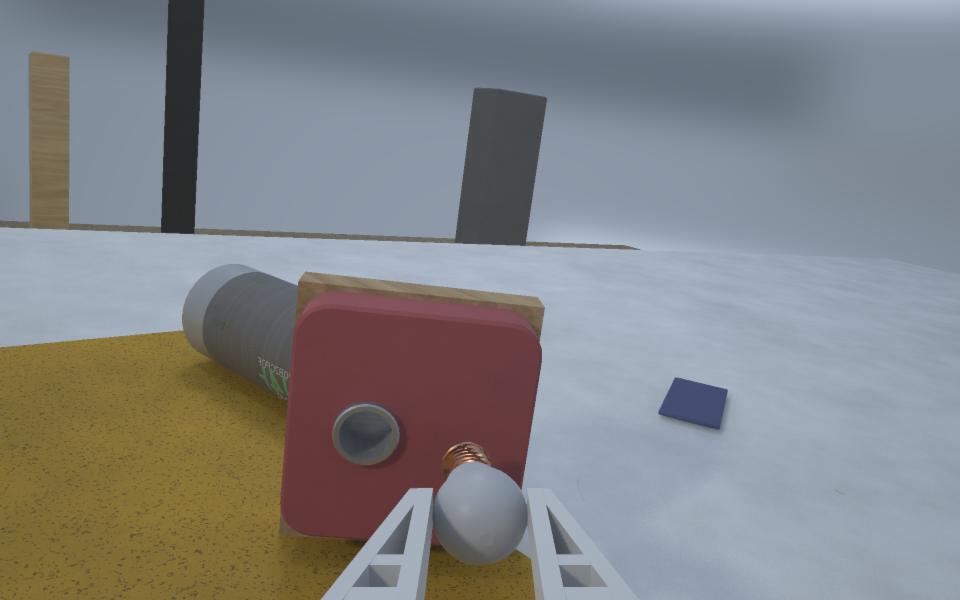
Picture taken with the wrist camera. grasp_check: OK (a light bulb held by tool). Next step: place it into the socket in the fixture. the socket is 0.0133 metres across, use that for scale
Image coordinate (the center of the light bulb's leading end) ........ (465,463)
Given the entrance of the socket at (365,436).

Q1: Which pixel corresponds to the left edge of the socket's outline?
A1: (338,436)
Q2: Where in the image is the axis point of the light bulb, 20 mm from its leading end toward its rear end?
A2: (476,503)
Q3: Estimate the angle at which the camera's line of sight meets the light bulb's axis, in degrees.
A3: 26
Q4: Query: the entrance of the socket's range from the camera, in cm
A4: 18.5 cm
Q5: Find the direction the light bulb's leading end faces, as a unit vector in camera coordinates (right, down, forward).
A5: [-0.14, -0.21, 0.97]
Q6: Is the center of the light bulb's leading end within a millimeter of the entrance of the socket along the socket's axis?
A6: No
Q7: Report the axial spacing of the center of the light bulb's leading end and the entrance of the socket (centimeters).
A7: 0.9
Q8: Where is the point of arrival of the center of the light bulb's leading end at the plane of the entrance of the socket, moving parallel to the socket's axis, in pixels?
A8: (463,447)
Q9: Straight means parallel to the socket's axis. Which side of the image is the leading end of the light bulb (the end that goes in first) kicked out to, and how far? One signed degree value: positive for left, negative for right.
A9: 3°
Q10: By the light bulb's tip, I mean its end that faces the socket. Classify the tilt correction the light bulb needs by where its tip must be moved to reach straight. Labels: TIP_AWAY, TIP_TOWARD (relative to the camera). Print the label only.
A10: TIP_TOWARD
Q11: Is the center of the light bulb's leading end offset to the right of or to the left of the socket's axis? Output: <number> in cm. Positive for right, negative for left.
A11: +2.4
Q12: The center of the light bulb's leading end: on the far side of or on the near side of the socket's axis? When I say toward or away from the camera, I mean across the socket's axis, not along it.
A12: Far side
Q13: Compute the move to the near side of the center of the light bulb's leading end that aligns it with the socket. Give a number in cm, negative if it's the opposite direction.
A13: +0.4
